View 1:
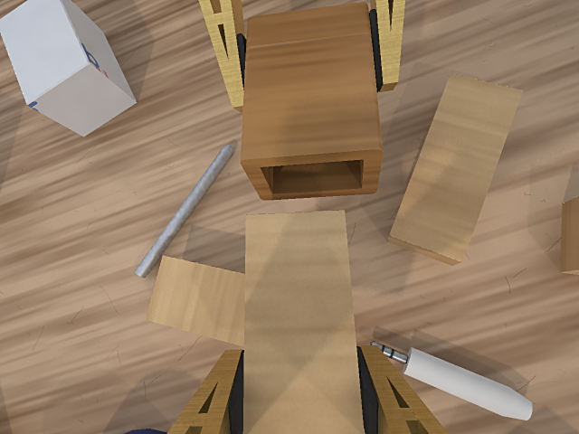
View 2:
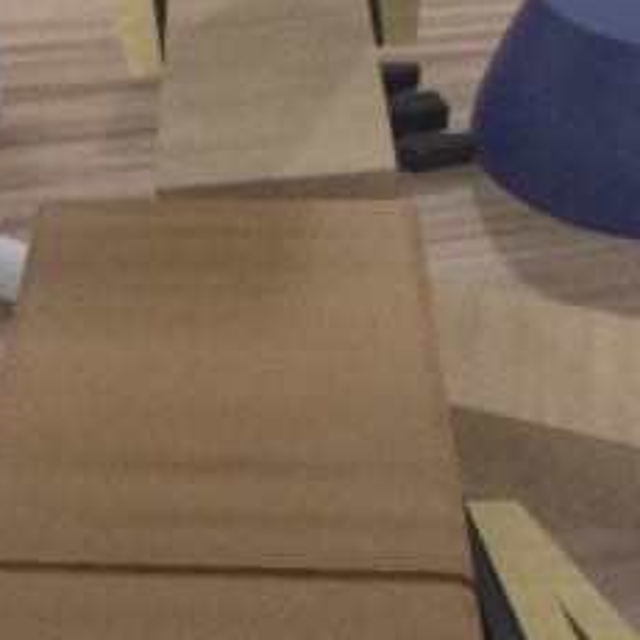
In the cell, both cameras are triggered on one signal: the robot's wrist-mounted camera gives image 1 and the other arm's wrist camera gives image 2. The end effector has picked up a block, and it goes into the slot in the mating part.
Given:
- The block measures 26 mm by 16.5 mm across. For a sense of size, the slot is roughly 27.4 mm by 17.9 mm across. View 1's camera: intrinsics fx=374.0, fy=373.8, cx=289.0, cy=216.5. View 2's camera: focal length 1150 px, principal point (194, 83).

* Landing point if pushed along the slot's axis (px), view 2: (282, 316)

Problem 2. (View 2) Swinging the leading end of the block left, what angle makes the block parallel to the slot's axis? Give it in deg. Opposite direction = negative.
1.6
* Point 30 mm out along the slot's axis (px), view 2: (234, 109)
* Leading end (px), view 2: (281, 232)
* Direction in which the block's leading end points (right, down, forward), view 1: [-0.03, -0.93, 0.35]
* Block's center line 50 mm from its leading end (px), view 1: (303, 421)
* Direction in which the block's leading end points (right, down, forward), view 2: [-0.02, 0.62, -0.79]
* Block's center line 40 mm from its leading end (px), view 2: (269, 26)
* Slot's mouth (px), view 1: (313, 178)
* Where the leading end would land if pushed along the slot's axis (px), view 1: (296, 184)
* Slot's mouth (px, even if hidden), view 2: (228, 296)
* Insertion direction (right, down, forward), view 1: [0.00, -0.94, 0.35]

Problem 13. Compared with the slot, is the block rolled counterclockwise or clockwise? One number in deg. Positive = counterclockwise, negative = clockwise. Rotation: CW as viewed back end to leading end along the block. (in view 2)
-5.2

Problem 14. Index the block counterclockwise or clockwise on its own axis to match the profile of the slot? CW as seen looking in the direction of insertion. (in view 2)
Counterclockwise
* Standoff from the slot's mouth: 12.0 mm
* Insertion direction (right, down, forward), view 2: [-0.05, 0.62, -0.79]
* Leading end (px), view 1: (296, 222)
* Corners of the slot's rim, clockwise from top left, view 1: (259, 167), (363, 159), (361, 188), (272, 194)
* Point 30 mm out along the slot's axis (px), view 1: (316, 283)

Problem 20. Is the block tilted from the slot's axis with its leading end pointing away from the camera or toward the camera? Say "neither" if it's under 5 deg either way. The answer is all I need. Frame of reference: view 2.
neither

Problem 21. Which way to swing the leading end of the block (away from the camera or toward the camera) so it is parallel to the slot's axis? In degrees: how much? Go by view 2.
0.0 deg

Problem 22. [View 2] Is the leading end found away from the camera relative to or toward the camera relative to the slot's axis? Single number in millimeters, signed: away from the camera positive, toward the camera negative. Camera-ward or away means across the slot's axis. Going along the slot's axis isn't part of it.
2.9

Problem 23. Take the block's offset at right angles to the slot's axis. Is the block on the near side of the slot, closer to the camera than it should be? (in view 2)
No

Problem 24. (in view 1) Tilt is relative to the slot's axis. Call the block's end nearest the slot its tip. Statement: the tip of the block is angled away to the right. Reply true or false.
false

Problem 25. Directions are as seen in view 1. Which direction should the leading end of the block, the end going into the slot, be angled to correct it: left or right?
right
